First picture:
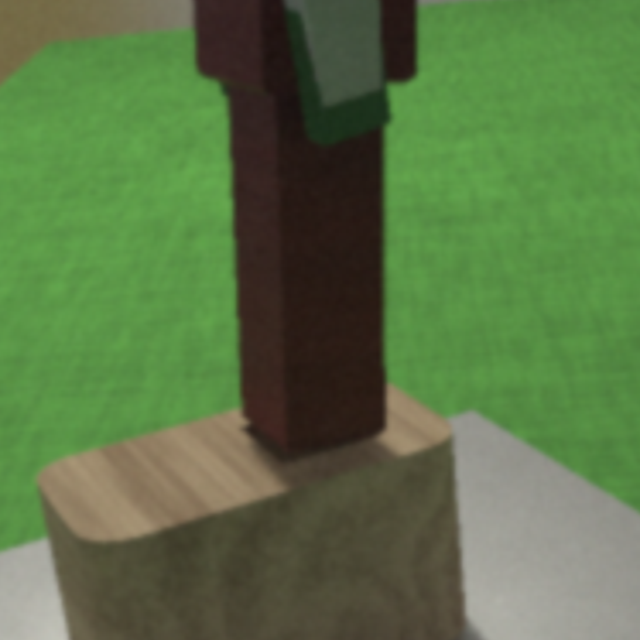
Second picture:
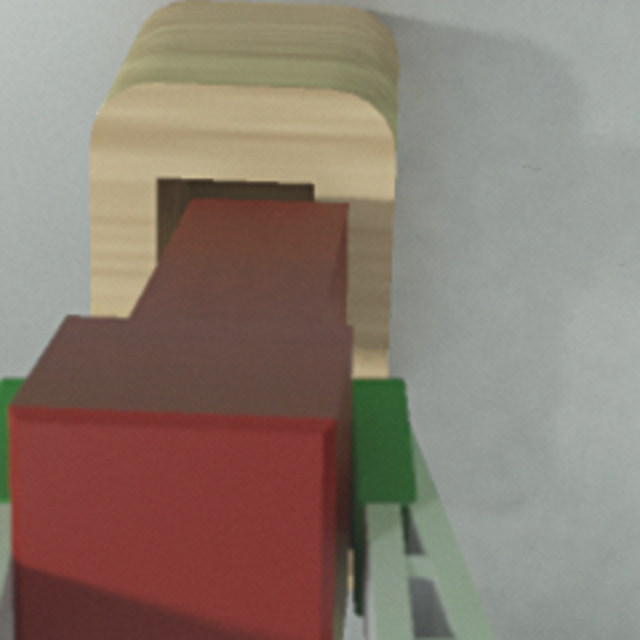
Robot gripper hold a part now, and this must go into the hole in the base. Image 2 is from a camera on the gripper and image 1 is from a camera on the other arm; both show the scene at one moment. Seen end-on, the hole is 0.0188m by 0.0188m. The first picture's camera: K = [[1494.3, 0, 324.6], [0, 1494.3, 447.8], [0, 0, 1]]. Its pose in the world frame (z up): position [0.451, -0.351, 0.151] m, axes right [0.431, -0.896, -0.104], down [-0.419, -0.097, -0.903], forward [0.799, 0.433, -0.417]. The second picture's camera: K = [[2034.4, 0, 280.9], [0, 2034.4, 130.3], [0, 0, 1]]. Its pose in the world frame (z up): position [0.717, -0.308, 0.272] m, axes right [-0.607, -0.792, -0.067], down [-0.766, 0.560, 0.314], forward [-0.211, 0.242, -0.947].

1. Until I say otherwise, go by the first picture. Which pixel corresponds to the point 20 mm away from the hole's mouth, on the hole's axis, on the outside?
(296, 322)

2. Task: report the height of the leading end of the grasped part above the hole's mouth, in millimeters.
3 mm

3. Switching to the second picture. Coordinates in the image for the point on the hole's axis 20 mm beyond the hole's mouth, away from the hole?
(217, 321)

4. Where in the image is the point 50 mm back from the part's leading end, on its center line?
(220, 422)

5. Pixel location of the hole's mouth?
(234, 254)

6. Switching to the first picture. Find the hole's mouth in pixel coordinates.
(309, 431)

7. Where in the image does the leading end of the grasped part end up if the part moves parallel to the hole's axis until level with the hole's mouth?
(314, 441)

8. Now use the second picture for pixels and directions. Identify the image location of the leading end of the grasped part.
(270, 274)

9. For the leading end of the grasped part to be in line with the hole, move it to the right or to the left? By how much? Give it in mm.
Left, 5 mm

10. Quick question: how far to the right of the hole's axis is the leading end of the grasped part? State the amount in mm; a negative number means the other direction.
5

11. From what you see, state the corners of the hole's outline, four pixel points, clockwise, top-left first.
(155, 176), (314, 183), (310, 330), (155, 323)

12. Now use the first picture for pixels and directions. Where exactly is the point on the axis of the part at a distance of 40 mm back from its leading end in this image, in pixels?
(306, 192)

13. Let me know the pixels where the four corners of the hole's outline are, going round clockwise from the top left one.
(238, 427), (334, 400), (382, 434), (282, 464)

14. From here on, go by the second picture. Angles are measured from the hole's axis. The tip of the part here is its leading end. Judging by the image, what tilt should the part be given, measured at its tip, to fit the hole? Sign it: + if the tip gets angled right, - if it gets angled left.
-2°

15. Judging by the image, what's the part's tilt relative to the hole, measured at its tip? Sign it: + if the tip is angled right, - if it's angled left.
2°

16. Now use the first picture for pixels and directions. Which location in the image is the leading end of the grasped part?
(312, 427)

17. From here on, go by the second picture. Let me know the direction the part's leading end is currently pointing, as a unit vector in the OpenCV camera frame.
[0.09, -0.21, 0.97]

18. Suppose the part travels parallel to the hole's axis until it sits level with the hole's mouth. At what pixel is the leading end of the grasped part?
(272, 265)

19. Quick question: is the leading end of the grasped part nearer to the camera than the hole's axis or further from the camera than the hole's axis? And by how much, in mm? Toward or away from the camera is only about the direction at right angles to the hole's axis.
0 mm

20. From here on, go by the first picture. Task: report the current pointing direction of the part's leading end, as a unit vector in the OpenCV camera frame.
[0.02, 0.93, 0.36]

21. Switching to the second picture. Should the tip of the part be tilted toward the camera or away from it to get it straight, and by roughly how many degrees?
Toward the camera, 6°
